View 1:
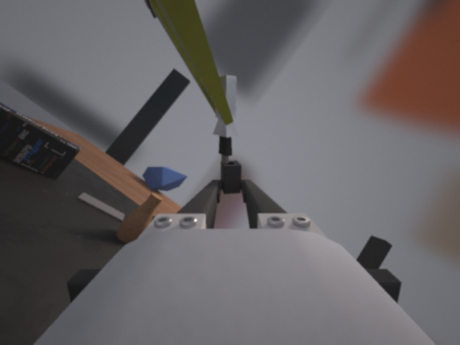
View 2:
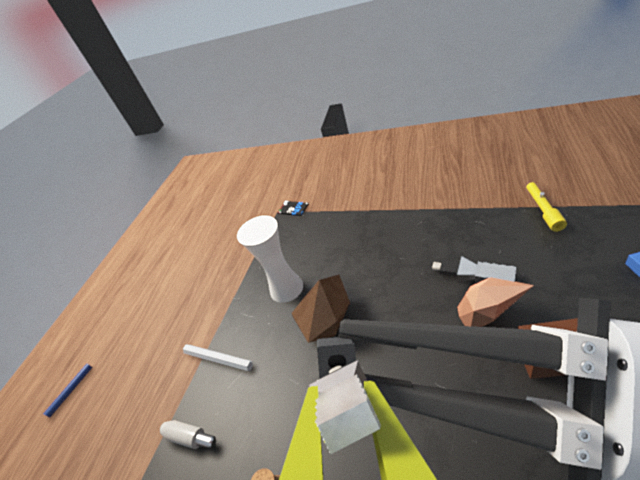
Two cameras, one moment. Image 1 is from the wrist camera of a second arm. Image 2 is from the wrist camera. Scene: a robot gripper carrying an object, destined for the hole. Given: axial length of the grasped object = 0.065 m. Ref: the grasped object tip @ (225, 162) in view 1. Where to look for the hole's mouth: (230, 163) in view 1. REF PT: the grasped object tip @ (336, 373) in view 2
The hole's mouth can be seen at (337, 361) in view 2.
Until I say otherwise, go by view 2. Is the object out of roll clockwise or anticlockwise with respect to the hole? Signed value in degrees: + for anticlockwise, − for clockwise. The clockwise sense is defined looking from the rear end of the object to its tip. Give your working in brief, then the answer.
Across its tip, its midline runs from (329, 376) to (344, 369)
Matched to the hole, that would run from (328, 373) to (345, 372)
So it's rolled about 21° anticlockwise
So: +21
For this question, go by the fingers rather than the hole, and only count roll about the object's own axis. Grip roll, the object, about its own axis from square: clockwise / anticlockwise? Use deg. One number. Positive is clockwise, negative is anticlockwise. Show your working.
Across its tip, its midline runs from (329, 376) to (344, 369)
Square in the fingers, that would run from (328, 373) to (345, 372)
So it's rolled about 21° anticlockwise
So: -21
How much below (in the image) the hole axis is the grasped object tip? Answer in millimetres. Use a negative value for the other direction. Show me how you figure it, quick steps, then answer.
Tip at (336, 373), hole at (337, 361)
Gap along the axis ≈ 1.1 mm
Pushed straight in, it lands at (336, 372)
Its miss has a component of 10.7 px toward the bottom of the picture
Scale that way ≈ 2.33 px/mm
Offset = 10.7 / 2.33 = 4.6 mm
So: +4.6
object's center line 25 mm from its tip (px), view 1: (225, 131)
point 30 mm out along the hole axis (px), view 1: (231, 126)
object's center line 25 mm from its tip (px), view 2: (340, 388)
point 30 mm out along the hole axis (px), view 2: (341, 378)
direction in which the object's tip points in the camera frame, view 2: [-0.01, 0.13, 0.99]
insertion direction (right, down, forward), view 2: [-0.01, 0.13, 0.99]
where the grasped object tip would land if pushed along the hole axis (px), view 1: (225, 163)
